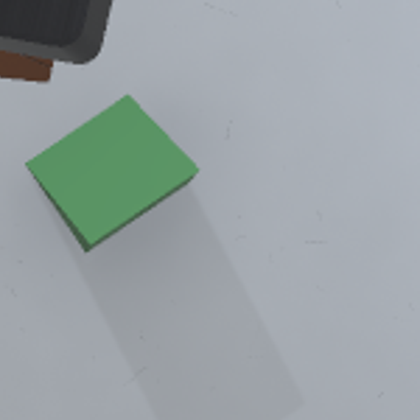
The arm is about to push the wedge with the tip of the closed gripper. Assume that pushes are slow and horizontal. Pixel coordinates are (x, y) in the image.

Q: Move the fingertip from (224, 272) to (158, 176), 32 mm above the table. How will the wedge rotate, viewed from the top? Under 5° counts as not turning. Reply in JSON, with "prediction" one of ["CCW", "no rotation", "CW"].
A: {"prediction": "CCW"}

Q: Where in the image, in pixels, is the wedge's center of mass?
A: (117, 182)

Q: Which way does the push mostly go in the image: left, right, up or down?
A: up
